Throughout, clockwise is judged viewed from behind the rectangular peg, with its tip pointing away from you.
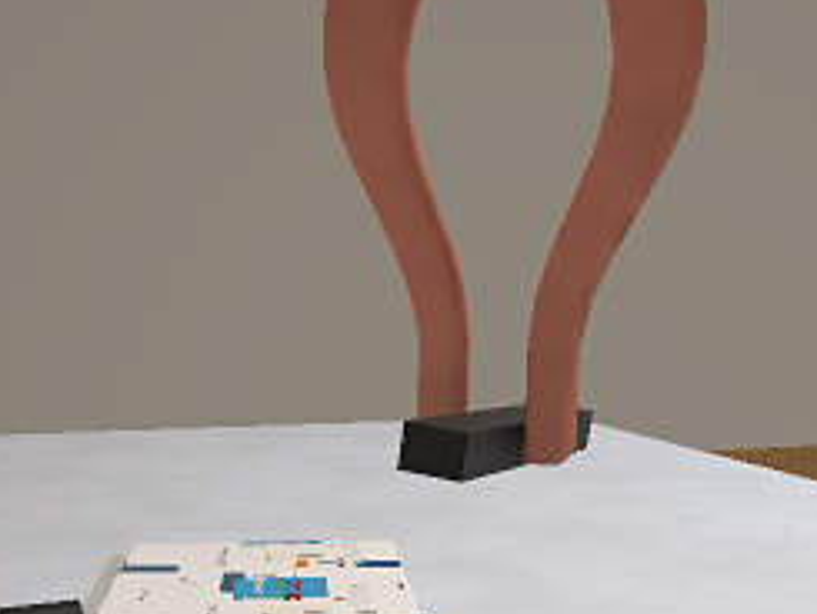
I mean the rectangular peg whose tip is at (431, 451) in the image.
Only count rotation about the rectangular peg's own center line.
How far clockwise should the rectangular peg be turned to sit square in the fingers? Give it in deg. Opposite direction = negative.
6.9
